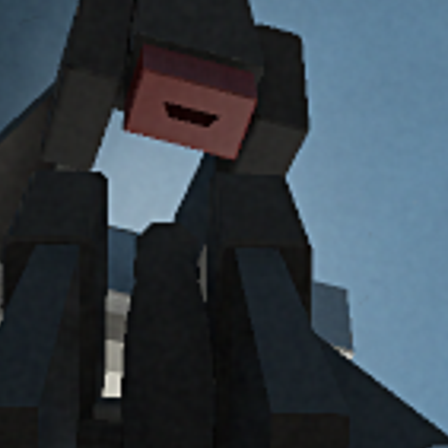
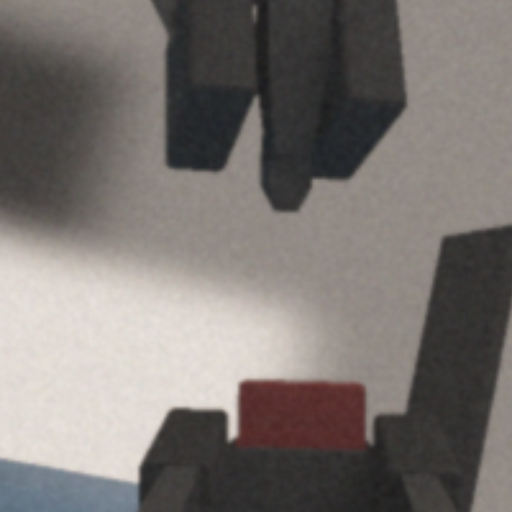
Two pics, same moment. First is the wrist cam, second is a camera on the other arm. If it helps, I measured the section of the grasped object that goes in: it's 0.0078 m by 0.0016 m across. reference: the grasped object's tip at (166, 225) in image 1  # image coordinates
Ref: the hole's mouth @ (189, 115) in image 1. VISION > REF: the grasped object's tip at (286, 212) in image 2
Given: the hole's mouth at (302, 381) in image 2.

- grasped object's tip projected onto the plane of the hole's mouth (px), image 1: (164, 132)
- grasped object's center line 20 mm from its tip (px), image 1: (166, 339)
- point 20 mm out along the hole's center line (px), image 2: (305, 244)
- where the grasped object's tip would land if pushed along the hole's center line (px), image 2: (281, 381)
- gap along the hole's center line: 24.1 mm
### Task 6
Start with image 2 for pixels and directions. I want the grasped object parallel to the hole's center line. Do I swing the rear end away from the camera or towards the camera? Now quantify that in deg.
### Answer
3.7 deg away
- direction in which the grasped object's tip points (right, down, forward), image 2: [-0.03, 1.00, -0.02]
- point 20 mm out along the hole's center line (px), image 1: (195, 188)
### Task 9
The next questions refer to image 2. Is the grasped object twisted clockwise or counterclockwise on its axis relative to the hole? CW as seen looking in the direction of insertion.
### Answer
counterclockwise
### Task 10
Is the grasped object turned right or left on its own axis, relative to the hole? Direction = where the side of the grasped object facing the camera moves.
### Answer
right
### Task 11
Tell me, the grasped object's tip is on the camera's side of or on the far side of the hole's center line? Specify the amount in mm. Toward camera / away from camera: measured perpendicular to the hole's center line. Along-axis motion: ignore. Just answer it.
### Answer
3.7 mm to the camera's side
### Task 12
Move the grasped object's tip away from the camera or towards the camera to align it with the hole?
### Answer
away
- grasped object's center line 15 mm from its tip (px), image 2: (289, 107)
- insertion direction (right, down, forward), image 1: [0.01, -0.35, 0.94]
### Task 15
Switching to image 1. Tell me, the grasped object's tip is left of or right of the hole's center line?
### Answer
left
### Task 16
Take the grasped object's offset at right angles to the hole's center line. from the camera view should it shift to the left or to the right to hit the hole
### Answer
to the right
